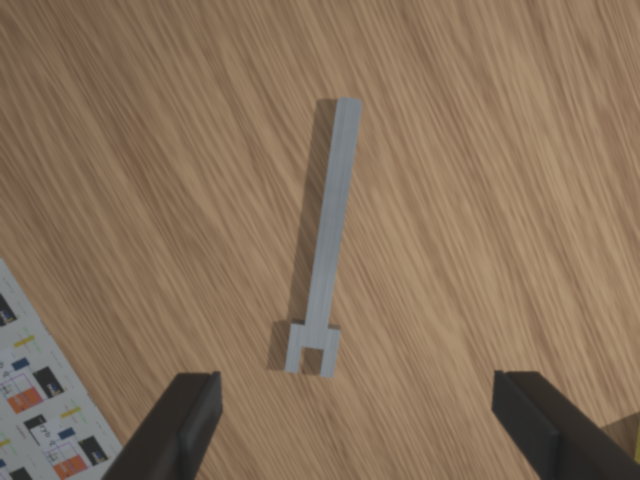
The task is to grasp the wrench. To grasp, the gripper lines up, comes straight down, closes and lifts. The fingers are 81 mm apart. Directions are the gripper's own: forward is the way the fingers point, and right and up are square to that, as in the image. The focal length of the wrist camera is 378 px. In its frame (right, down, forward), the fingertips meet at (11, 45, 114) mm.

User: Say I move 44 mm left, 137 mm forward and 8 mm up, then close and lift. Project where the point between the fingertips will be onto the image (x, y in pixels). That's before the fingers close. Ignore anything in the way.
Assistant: (270, 261)

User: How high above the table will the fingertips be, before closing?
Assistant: 4 mm

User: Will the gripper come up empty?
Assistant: Yes.

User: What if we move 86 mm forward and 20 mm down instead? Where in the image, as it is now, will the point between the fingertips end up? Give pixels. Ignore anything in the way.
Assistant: (341, 333)

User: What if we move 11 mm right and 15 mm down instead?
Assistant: (393, 434)

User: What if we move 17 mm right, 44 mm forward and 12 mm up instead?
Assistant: (388, 303)

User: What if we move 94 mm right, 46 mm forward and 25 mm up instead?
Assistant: (578, 270)
